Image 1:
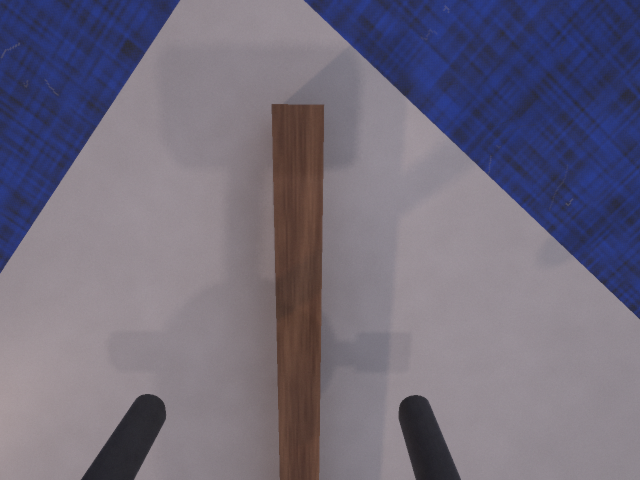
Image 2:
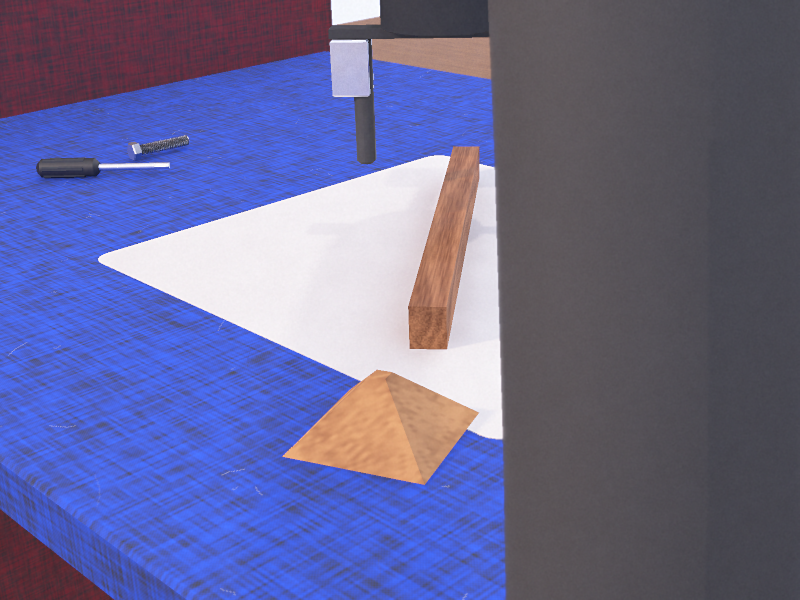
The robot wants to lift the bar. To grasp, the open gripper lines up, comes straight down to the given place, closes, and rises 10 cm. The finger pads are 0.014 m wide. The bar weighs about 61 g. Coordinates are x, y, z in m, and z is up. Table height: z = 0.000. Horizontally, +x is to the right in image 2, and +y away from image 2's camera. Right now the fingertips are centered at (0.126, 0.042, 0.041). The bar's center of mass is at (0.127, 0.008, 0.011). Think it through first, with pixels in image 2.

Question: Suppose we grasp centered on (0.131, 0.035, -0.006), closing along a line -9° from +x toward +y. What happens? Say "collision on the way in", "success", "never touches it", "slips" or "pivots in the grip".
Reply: Open fingertips: (387, 239) and (525, 243)
Their height above the table: -0.006 m
Way in: a finger hits the table at (528, 232).
Answer: collision on the way in
